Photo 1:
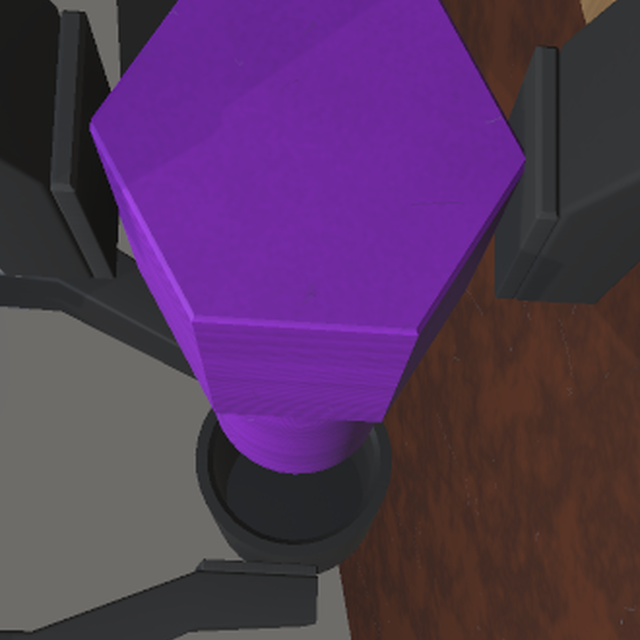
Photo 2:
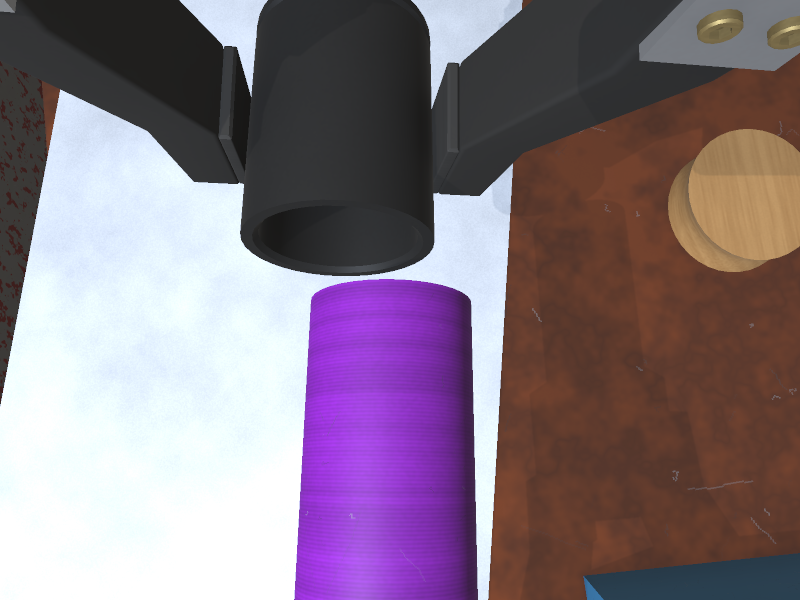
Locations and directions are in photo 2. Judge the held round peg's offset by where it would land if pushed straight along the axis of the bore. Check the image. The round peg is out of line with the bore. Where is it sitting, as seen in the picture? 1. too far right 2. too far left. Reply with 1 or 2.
1

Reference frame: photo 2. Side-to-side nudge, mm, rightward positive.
-10.3 mm
